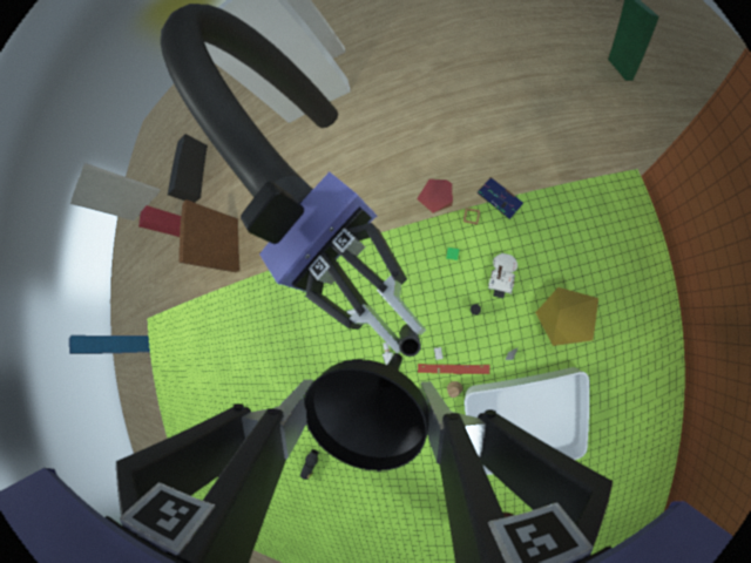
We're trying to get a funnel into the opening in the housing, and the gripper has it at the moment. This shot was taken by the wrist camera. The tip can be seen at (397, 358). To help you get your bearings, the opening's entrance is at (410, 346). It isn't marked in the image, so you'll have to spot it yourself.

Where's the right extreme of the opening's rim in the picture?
(419, 346)

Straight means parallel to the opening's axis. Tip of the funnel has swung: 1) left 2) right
2

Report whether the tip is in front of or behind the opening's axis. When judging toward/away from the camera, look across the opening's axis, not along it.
behind

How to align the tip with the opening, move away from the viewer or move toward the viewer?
toward

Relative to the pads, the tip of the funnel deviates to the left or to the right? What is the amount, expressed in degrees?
15° right

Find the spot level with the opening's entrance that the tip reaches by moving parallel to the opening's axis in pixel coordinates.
(397, 353)

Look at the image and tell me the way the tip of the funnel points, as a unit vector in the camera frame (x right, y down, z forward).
[0.27, -0.12, 0.96]

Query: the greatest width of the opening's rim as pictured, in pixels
18

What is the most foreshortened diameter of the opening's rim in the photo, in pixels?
17

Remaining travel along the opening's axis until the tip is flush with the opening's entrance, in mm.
Can't tell exactly at this size: about 0 to 14 mm. A closer look would settle it.

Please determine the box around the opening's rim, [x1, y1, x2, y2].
[401, 338, 419, 355]

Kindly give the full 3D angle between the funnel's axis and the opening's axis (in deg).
10
